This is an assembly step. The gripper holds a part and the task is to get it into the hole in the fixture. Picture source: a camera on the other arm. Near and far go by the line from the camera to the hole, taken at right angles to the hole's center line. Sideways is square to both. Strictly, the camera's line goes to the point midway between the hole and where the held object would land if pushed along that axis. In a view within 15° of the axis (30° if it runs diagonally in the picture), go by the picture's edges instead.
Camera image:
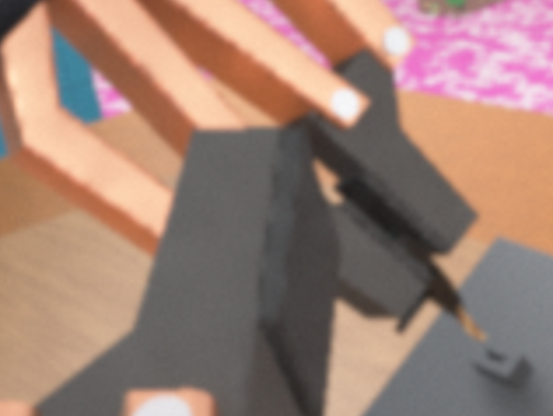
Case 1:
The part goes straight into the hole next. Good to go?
Yes. It's lined up and straight, so slide it straight in.
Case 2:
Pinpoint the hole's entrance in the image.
(495, 356)
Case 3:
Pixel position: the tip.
(477, 337)
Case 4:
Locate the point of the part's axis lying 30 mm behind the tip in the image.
(402, 247)
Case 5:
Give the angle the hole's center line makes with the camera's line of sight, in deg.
45°
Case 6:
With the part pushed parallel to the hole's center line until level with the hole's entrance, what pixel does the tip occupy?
(494, 357)
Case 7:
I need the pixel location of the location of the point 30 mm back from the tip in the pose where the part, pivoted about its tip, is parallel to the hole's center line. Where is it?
(403, 247)
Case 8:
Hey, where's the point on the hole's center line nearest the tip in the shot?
(478, 336)
